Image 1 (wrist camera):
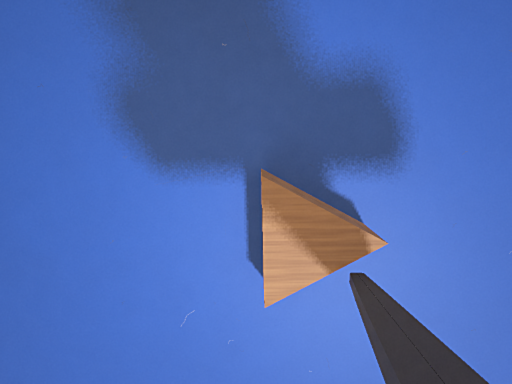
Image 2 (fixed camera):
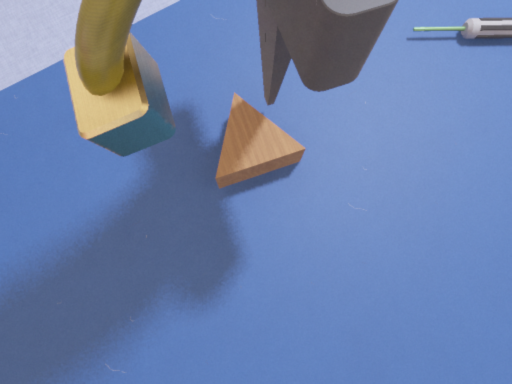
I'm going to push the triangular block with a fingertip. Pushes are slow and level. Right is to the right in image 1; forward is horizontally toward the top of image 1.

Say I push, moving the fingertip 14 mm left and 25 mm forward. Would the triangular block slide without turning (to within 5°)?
No

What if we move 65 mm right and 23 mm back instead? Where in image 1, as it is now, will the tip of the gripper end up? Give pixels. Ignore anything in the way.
[457, 310]

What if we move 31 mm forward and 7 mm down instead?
[355, 223]
